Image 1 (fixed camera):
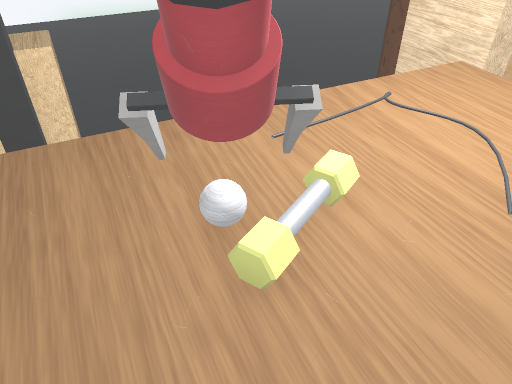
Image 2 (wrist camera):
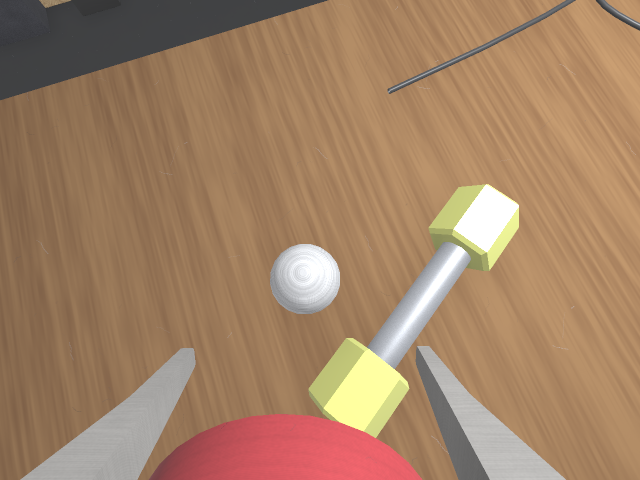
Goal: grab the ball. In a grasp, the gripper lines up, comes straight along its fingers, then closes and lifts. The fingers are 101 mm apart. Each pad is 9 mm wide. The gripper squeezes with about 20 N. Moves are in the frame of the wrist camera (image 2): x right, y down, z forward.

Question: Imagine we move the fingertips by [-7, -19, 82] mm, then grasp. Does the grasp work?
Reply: No.
